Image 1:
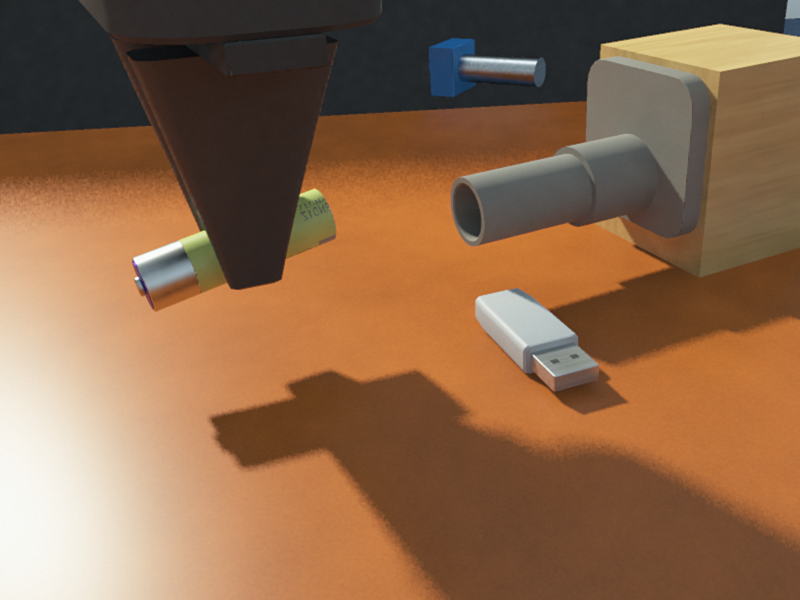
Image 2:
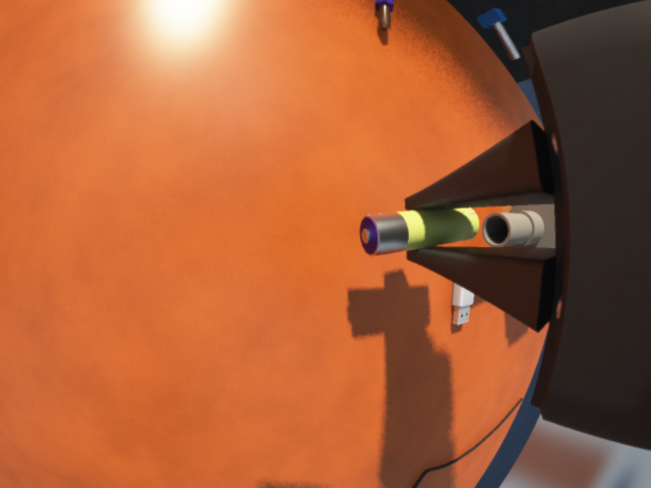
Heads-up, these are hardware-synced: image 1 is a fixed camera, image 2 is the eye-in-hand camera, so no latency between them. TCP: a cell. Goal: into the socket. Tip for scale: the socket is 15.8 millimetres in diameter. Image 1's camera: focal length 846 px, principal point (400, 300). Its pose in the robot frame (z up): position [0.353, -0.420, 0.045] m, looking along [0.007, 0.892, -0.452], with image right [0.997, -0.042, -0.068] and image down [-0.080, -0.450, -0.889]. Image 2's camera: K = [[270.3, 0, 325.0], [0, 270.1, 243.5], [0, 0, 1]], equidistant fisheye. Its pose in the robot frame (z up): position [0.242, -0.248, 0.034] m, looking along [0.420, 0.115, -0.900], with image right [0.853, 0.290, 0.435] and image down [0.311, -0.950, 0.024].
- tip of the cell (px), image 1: (325, 214)
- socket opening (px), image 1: (466, 212)
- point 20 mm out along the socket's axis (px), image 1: (402, 227)
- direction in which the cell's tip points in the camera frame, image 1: [0.86, -0.38, 0.32]
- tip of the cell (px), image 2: (467, 223)
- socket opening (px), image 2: (495, 230)
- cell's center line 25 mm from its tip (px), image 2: (424, 228)
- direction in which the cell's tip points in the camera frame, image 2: [0.94, -0.12, 0.30]
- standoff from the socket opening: 40 mm
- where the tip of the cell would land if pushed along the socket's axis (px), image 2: (505, 222)
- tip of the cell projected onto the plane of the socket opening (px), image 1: (458, 184)

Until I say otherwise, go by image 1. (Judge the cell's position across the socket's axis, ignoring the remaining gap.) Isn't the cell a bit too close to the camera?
No

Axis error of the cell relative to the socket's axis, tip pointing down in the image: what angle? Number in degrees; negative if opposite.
-8.4

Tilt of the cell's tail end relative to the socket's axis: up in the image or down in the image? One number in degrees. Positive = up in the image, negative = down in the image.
-8.4

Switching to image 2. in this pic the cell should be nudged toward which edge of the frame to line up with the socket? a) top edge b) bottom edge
b
